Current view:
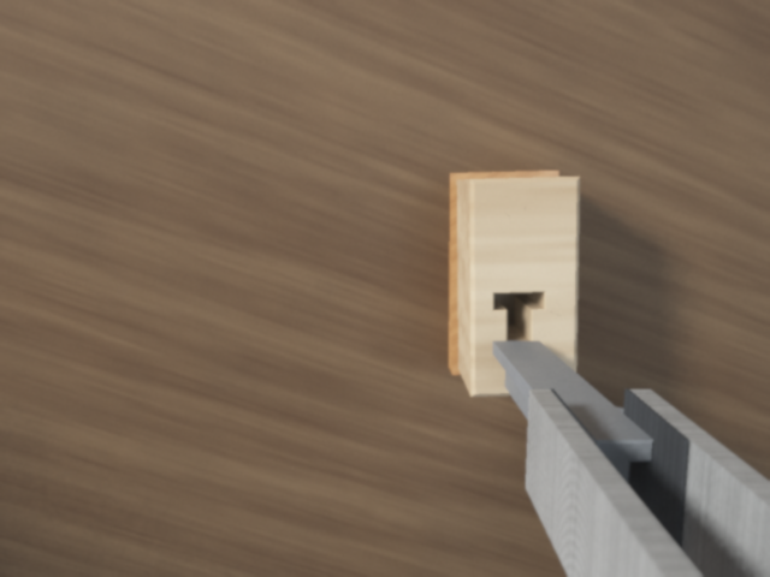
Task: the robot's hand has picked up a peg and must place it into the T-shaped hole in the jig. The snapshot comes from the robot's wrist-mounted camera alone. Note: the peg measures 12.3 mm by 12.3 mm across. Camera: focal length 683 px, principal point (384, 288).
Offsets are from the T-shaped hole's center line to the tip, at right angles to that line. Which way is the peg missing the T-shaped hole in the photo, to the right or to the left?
It's missing it to the left.

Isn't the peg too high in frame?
No

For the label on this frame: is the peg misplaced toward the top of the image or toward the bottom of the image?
Bottom
